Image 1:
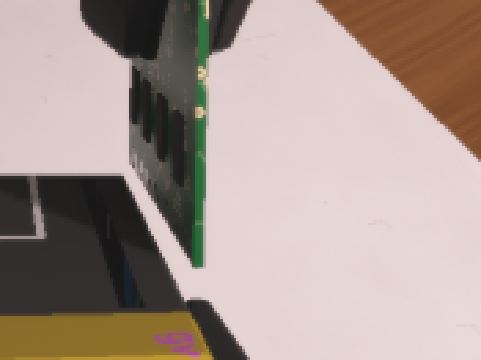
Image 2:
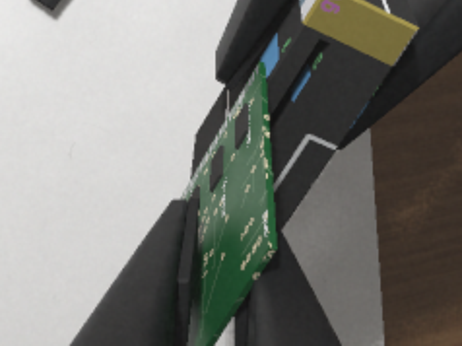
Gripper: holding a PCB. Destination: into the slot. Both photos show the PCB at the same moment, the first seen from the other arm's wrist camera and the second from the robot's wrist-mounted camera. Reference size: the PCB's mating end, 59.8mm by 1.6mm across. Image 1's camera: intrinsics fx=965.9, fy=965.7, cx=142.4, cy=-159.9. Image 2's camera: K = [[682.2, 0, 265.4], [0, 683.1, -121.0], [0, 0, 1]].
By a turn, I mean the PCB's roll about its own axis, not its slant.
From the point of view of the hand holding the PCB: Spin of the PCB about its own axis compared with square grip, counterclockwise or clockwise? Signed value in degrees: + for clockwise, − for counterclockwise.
+24
